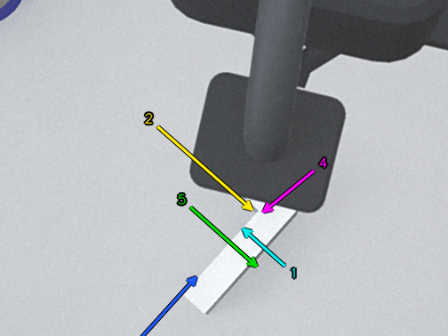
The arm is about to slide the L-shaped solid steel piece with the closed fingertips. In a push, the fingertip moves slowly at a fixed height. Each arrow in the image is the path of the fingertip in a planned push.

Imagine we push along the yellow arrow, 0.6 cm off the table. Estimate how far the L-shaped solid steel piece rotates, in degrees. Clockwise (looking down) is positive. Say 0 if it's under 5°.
17
